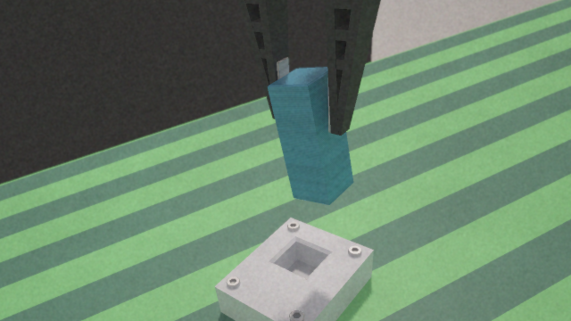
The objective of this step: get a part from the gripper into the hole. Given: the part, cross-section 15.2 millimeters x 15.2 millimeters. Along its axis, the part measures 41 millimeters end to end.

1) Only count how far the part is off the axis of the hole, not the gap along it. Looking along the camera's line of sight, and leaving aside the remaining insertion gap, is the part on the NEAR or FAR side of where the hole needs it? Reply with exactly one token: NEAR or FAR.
NEAR
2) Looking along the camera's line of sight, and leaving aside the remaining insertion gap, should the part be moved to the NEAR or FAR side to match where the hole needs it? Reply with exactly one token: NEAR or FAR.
FAR
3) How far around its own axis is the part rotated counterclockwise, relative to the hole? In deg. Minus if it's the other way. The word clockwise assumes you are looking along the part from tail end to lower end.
-1
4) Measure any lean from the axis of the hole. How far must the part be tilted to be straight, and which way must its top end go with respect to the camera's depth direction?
5 degrees, top end toward the camera
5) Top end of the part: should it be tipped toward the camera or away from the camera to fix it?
toward
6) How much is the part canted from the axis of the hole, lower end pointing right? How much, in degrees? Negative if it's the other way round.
8
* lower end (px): (323, 191)
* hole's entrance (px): (300, 256)
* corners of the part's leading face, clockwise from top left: (295, 198), (318, 179), (352, 184), (329, 205)
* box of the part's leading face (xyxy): [295, 179, 352, 205]
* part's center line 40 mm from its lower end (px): (302, 78)
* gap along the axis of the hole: 37 mm
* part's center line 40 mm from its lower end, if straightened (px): (321, 79)
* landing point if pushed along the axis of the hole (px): (324, 267)
